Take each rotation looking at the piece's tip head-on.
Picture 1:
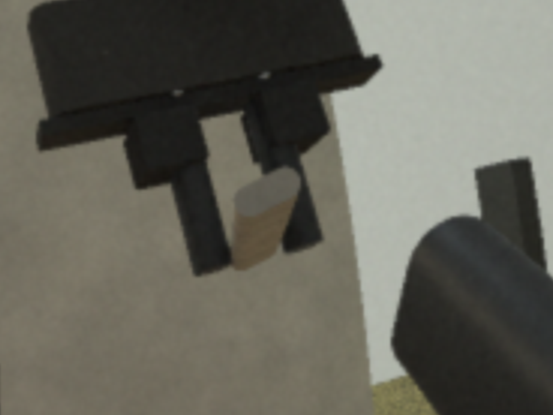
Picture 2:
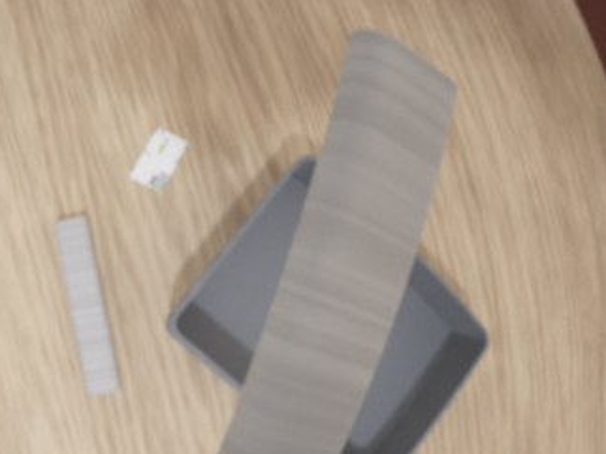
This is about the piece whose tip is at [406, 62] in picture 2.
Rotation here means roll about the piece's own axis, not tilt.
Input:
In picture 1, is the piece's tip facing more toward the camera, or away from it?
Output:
toward
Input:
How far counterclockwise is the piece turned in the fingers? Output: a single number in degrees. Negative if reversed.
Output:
10.5
